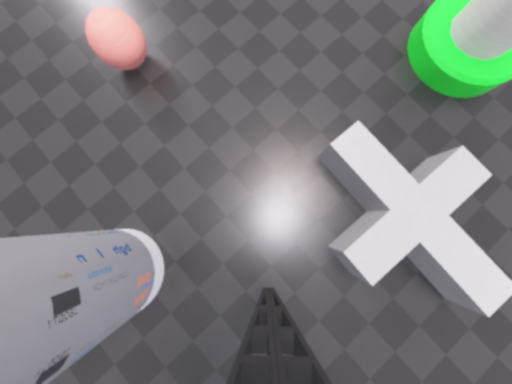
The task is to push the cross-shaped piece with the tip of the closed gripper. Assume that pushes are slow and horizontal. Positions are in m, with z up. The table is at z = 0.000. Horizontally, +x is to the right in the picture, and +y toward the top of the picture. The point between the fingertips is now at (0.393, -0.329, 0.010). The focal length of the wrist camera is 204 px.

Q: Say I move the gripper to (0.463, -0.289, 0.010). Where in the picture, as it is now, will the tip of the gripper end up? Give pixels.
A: (359, 240)

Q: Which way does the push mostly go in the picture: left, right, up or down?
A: right

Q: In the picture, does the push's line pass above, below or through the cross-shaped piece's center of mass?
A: Through it

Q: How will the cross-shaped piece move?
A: It slides along with almost no turn.
